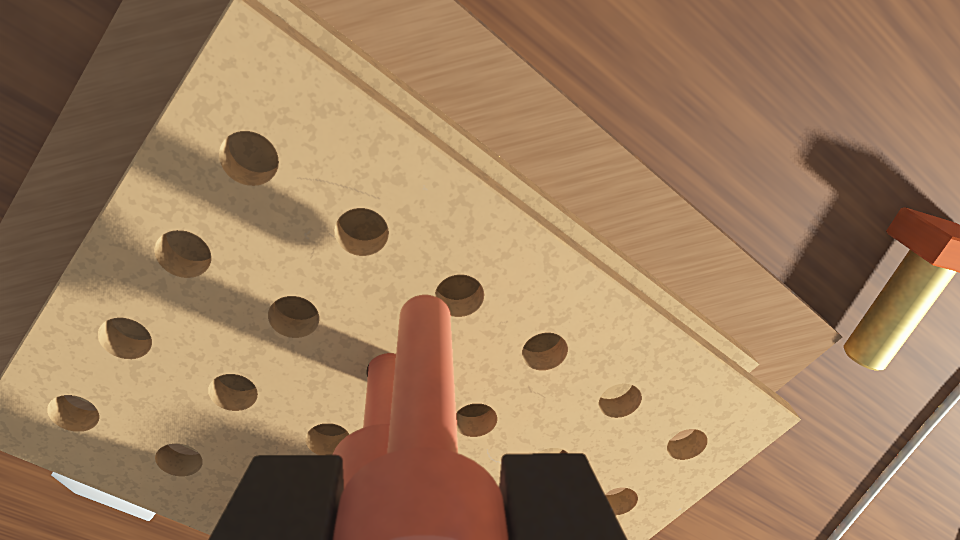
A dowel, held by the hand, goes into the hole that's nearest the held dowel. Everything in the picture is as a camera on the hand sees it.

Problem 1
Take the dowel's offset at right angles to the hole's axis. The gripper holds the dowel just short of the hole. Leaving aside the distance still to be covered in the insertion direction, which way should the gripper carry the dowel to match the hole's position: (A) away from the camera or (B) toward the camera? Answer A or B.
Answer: A

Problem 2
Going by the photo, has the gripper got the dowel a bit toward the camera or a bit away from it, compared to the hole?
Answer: A bit toward the camera, 3 mm.

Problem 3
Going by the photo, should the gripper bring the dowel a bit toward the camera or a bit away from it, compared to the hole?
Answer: A bit away from the camera, 3 mm.

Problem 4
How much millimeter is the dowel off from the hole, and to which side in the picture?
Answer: 6 mm to the left

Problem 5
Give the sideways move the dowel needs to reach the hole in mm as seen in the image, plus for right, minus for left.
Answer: +6 mm

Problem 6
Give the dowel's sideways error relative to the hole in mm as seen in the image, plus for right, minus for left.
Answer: -6 mm

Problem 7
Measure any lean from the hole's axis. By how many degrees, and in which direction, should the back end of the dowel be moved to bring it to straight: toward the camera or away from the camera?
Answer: 4°, away from the camera

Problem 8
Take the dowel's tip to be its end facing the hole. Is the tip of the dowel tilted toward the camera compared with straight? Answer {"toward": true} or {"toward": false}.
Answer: {"toward": false}

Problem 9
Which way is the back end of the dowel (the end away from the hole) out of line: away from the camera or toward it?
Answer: Toward it
